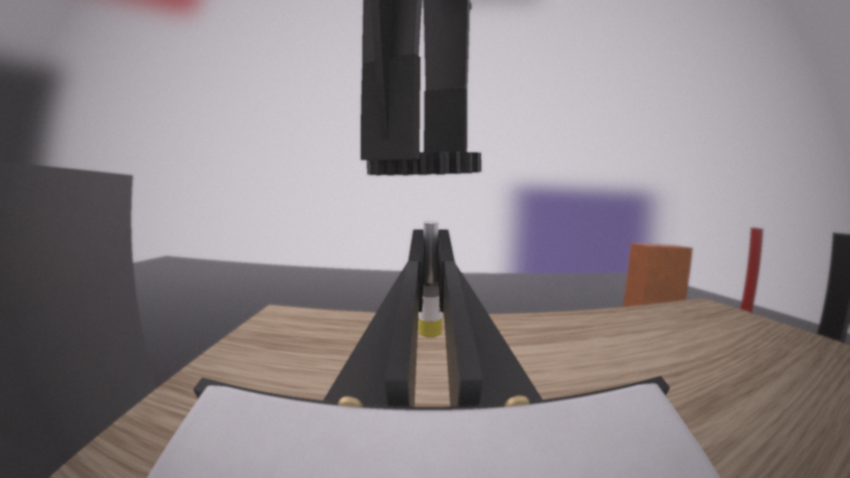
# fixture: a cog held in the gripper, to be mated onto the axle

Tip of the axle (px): [430, 222]
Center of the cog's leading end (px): [424, 172]
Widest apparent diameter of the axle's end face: 15 px
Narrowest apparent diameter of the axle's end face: 3 px
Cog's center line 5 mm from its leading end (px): [424, 161]
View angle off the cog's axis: 87°
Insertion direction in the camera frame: [0.00, 0.97, 0.24]
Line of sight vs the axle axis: 79°
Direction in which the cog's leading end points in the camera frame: [0.02, 0.97, 0.25]
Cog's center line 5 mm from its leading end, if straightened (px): [424, 161]
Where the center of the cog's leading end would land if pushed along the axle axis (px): [424, 222]
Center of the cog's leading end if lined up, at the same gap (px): [431, 172]

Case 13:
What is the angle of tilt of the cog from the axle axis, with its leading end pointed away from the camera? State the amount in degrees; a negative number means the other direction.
1

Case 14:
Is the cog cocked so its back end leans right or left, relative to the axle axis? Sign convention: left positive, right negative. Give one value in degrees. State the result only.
1

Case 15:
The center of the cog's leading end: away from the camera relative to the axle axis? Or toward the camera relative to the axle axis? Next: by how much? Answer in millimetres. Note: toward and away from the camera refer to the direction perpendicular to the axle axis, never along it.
Unclear from this view: somewhere between 7 mm toward and 5 mm away. I'd look again from closer, or from another side.
